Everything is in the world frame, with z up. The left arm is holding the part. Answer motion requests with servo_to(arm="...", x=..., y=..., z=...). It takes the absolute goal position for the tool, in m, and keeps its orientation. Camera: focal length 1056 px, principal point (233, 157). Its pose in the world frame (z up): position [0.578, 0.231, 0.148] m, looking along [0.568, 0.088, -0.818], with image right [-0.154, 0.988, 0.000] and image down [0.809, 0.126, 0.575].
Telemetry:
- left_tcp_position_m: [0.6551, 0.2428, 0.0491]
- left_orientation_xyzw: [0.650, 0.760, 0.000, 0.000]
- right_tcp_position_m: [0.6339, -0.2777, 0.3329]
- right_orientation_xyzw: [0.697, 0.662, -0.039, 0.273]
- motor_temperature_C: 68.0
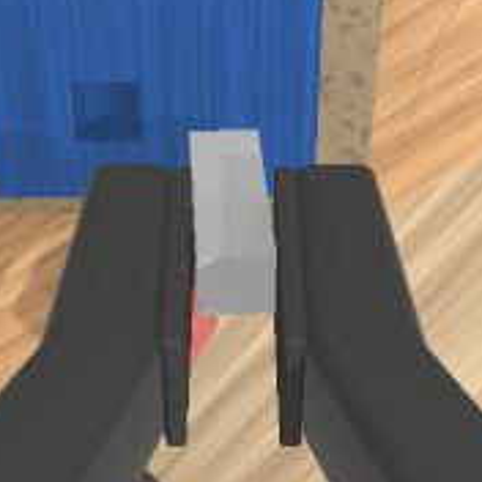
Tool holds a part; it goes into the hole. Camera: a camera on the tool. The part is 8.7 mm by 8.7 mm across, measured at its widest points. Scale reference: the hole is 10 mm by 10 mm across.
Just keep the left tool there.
servo_to(arm="left", x=0.6551, y=0.2428, z=0.0491)

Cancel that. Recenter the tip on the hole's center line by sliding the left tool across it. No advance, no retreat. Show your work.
Now at [0.6551, 0.2428, 0.0491]
Move by [0.0030, -0.0163, 0.0000]
x: 0.6551 + 0.0030 = 0.6581
y: 0.2428 - 0.0163 = 0.2265
z: 0.0491 + 0.0000 = 0.0491
Answer: servo_to(arm="left", x=0.6581, y=0.2265, z=0.0491)
